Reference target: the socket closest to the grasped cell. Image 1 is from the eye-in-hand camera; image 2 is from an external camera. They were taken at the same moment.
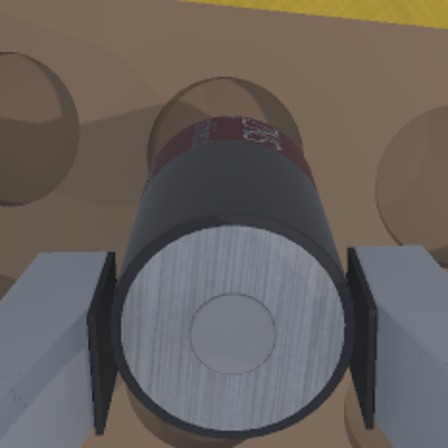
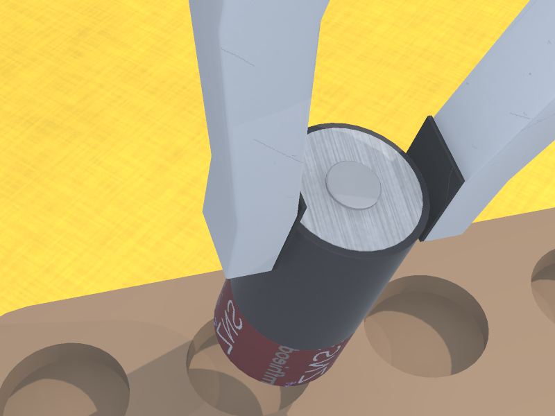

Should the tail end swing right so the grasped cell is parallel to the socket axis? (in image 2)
No
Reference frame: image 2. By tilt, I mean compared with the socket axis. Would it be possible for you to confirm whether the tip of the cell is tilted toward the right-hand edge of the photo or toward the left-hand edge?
It is tilted toward the left-hand edge.
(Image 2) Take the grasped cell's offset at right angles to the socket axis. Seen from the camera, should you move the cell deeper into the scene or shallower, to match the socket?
Deeper
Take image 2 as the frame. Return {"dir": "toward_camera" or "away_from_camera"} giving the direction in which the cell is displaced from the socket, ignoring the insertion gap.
{"dir": "toward_camera"}
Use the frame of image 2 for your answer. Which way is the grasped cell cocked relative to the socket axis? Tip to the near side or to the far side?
Far side
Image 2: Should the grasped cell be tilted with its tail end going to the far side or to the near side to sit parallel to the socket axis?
Far side
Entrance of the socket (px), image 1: x=224, y=157
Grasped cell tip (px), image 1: x=230, y=200
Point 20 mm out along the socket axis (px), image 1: x=206, y=162
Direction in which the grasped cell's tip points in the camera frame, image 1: [-0.02, -0.33, 0.94]
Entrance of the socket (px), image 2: x=250, y=360
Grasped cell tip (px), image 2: x=278, y=325
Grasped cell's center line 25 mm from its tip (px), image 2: x=305, y=275
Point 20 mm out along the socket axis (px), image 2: x=249, y=316
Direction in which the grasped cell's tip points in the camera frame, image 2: [-0.24, 0.55, 0.80]
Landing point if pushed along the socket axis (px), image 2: x=277, y=375
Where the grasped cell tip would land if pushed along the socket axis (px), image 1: x=248, y=190
